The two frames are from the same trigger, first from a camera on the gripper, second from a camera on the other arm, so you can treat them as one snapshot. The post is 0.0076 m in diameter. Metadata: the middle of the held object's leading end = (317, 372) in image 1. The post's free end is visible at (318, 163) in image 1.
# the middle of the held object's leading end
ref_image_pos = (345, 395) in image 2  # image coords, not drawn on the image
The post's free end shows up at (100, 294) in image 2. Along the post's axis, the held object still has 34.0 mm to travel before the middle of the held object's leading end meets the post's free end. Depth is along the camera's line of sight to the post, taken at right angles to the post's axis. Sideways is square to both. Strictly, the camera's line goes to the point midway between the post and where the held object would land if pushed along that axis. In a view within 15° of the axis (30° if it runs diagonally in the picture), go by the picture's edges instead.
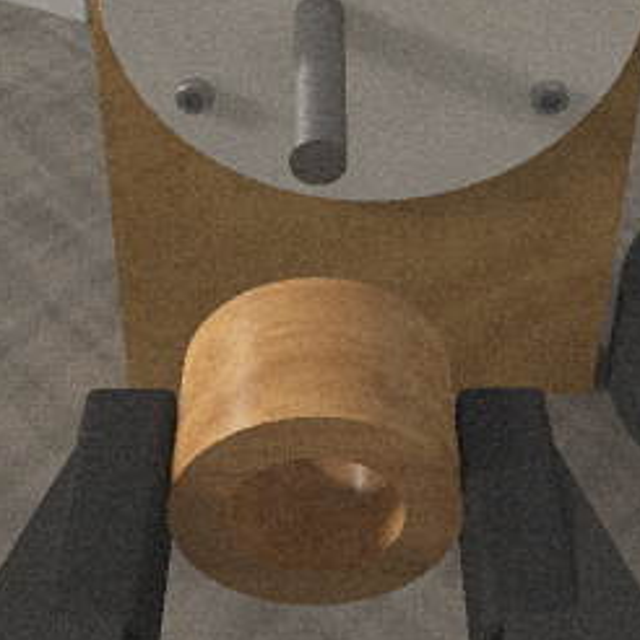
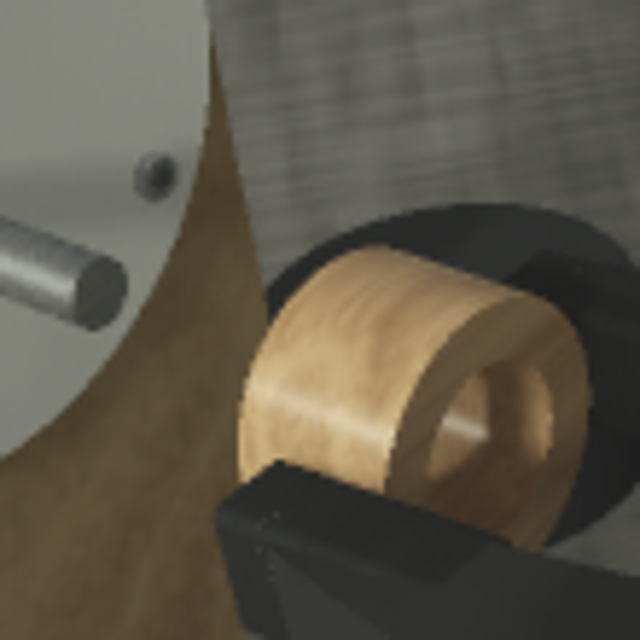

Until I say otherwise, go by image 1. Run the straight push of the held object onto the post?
Yes. It's lined up and straight, so push it straight on.
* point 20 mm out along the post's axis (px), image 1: (317, 273)
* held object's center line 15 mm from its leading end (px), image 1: (316, 492)
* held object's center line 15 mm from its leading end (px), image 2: (467, 443)
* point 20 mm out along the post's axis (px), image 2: (238, 347)
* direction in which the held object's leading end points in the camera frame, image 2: [-0.76, -0.15, 0.63]
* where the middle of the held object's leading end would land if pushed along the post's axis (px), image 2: (102, 300)
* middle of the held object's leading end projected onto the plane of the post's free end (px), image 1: (318, 168)
